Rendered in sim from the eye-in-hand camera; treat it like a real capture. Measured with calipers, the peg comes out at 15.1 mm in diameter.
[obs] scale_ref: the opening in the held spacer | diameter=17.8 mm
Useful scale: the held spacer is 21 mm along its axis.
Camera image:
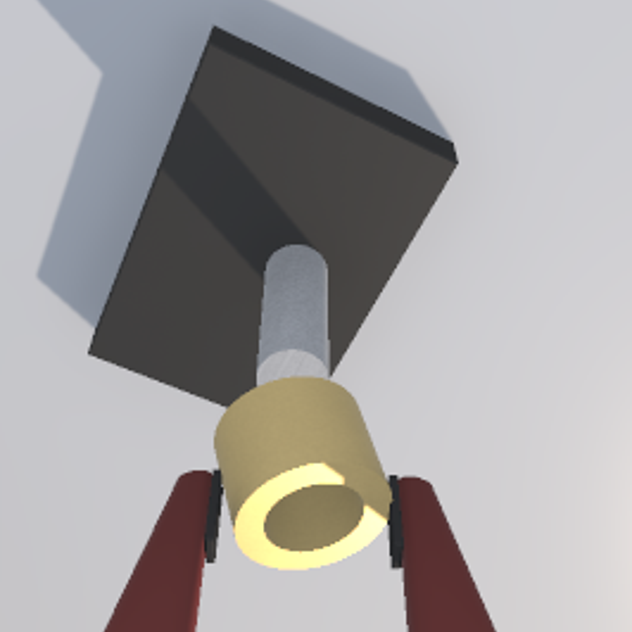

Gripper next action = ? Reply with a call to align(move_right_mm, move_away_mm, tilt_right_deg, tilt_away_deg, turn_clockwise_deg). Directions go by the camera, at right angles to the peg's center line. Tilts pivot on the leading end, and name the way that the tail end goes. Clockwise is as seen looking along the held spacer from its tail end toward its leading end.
align(0.5, 5.2, -14, -7, 0)
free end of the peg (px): (292, 380)
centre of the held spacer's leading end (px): (287, 432)
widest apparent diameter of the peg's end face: 73 px
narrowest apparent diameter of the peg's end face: 60 px
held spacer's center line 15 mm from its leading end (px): (306, 491)
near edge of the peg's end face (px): (293, 349)
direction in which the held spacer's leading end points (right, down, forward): [-0.21, -0.74, 0.64]
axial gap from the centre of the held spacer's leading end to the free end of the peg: 24 mm
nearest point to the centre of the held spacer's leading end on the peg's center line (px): (289, 454)
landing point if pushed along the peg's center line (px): (290, 359)
